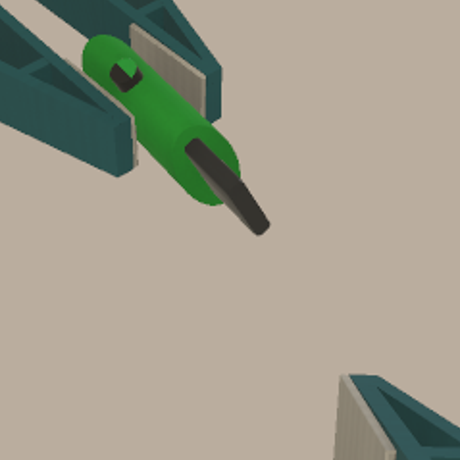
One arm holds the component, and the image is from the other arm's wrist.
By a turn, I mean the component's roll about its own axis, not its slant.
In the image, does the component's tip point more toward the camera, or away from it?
toward

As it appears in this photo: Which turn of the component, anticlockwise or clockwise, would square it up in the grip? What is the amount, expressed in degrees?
clockwise, 24.6 degrees

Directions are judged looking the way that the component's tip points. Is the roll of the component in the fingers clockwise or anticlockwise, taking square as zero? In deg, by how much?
clockwise, 24.6 degrees

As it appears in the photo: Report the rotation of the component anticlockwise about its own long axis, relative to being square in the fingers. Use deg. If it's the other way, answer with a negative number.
24.6
